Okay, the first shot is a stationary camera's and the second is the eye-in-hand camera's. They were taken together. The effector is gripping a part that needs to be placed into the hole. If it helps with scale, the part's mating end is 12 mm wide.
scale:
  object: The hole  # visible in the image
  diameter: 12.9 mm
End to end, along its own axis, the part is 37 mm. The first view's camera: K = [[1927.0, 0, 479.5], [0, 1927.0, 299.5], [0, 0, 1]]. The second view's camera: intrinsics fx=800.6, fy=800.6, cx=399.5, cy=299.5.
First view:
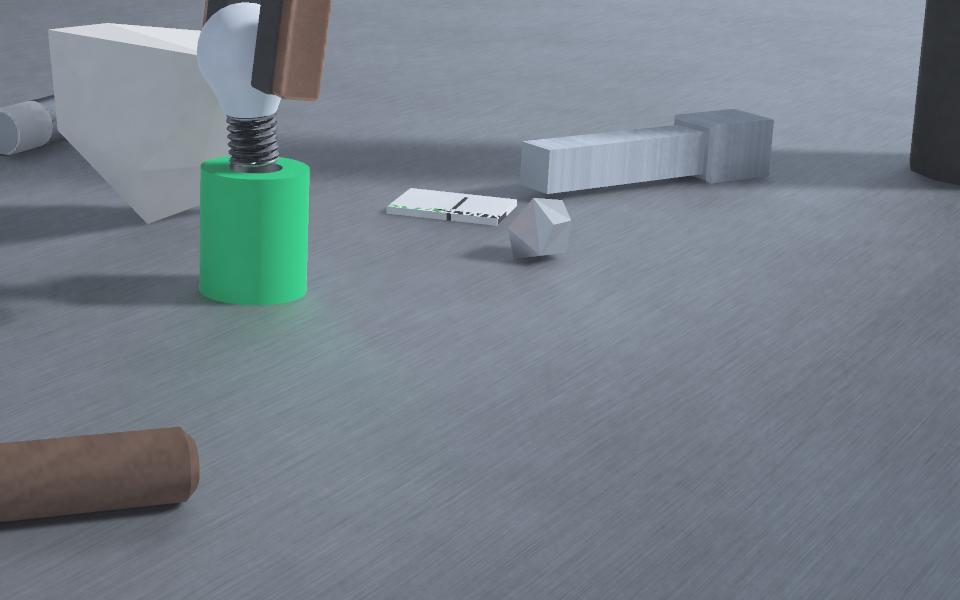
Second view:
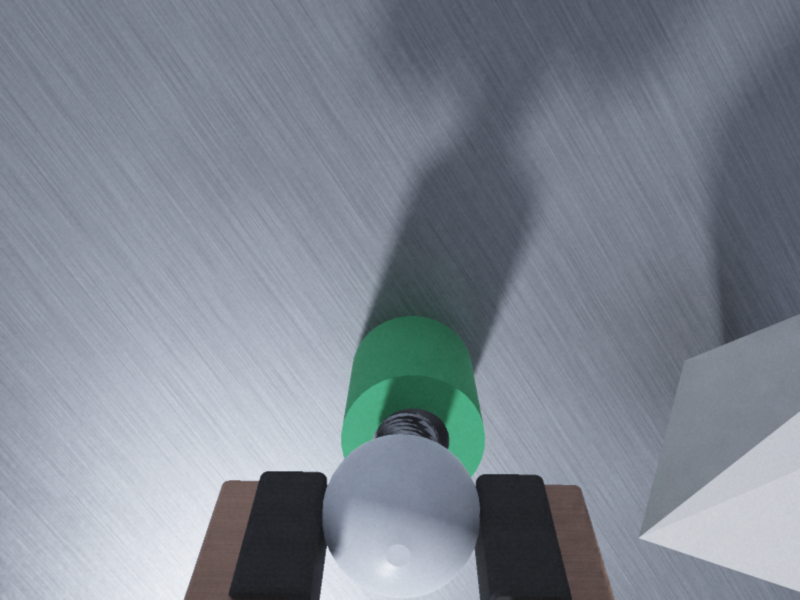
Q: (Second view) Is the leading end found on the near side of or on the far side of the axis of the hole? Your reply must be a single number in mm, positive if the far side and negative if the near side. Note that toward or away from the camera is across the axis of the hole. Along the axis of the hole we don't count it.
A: -0.7
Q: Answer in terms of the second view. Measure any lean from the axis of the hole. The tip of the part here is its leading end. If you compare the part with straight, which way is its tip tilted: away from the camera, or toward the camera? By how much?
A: Away from the camera, 6 degrees
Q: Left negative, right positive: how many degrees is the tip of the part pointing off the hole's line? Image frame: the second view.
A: 2°
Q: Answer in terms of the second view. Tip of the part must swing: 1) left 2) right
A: 1
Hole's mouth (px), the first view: (255, 167)
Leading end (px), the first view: (254, 160)
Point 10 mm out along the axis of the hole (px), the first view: (255, 125)
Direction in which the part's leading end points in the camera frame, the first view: [0.03, 0.93, 0.36]
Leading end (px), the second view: (406, 442)
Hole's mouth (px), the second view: (413, 441)
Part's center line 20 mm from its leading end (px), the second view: (402, 495)
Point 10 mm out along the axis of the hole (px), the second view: (413, 470)
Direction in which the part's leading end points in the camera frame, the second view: [0.04, -0.22, 0.98]
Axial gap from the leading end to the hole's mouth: 1.8 mm
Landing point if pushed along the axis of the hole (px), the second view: (406, 437)
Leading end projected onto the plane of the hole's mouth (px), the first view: (254, 168)
